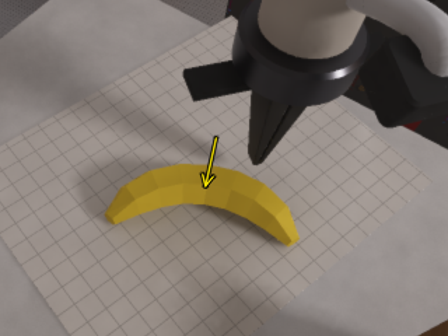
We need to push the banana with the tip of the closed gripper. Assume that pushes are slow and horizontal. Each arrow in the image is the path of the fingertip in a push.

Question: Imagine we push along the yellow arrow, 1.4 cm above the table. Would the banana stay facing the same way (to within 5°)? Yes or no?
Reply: Yes
